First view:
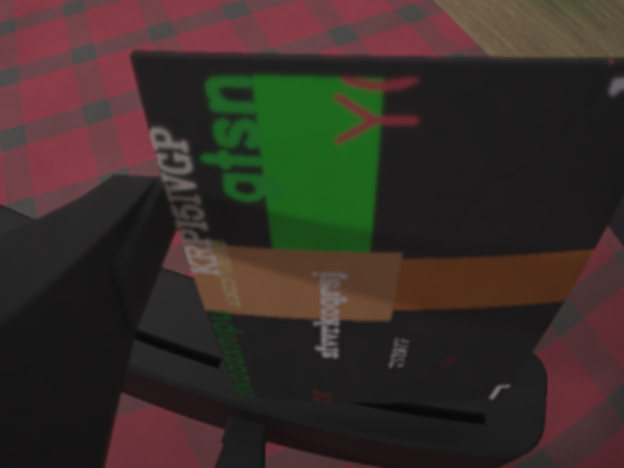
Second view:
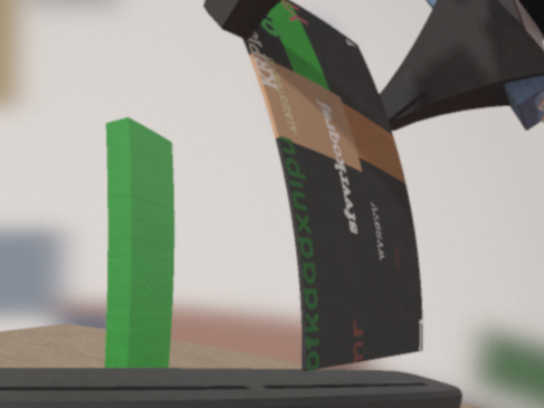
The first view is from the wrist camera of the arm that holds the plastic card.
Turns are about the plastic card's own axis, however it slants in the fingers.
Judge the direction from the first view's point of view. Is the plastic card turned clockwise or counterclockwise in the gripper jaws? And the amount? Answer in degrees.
Clockwise, 2.6°

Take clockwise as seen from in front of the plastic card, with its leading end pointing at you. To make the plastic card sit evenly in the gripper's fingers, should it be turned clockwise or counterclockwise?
Clockwise
